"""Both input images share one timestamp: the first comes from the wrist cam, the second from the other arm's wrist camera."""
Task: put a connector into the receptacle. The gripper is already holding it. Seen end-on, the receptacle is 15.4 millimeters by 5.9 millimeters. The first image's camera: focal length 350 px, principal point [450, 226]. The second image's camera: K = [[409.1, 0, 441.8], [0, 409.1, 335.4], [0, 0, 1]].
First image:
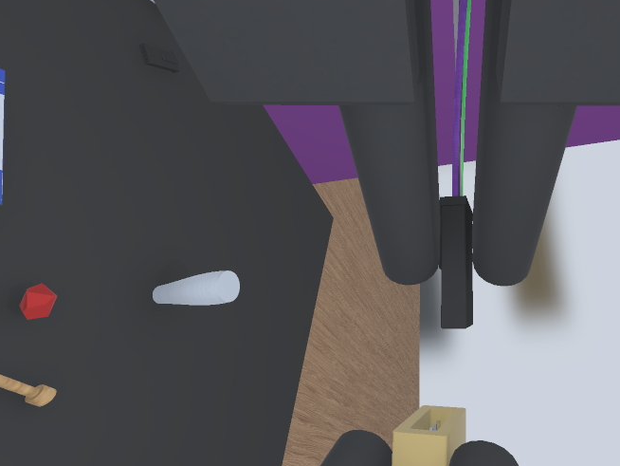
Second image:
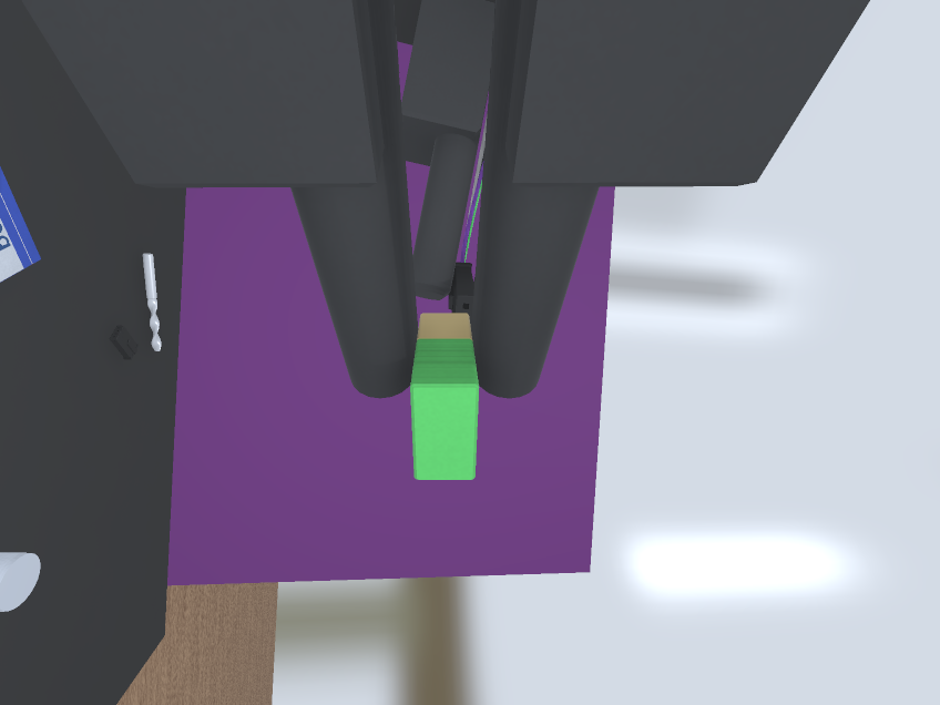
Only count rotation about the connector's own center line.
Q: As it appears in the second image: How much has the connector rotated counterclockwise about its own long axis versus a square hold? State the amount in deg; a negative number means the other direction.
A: 8
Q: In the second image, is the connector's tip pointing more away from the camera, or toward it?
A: toward
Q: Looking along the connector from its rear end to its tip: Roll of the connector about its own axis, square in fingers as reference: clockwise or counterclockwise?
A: clockwise
